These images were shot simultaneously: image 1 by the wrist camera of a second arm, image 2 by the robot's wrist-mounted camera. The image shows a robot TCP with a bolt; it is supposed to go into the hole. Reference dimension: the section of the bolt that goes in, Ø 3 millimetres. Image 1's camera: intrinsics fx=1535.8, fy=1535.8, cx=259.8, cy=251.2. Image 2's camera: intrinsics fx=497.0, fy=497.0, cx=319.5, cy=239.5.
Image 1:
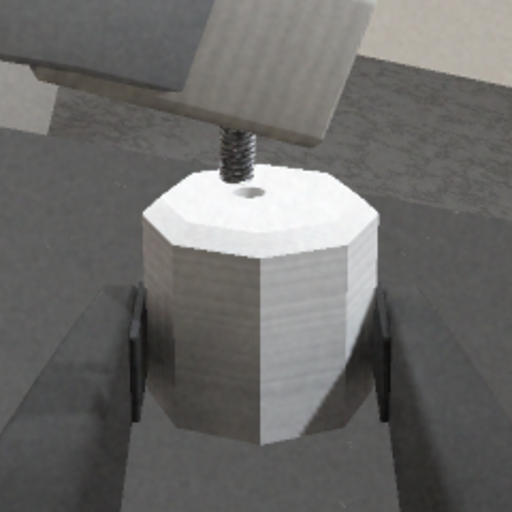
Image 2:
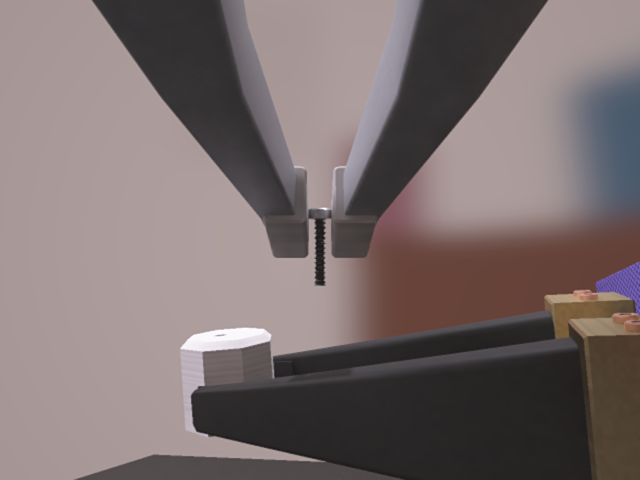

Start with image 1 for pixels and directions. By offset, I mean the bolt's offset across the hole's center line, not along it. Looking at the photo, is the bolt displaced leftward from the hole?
Yes
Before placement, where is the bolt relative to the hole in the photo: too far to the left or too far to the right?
It's too far to the left.
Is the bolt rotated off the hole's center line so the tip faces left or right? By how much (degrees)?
Left, 1.8°
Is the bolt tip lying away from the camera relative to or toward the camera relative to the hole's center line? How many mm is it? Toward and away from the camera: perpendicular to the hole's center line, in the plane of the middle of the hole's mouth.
Toward, 28.3 mm
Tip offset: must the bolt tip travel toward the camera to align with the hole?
No
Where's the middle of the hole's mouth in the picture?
(249, 192)
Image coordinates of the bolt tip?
(236, 178)
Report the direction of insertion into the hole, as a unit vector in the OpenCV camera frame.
[0.00, 0.93, 0.38]
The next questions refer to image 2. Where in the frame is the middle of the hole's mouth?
(220, 335)
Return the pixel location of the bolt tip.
(320, 285)
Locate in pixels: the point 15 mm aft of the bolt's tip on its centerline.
(320, 222)
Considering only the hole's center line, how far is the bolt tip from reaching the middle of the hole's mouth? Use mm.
11.5 mm
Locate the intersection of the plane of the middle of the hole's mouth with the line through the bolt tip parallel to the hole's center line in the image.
(323, 334)
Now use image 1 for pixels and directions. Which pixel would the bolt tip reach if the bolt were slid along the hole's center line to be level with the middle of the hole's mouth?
(237, 305)
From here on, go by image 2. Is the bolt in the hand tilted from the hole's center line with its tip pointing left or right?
Left
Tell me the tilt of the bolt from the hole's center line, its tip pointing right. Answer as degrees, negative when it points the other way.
-4.2
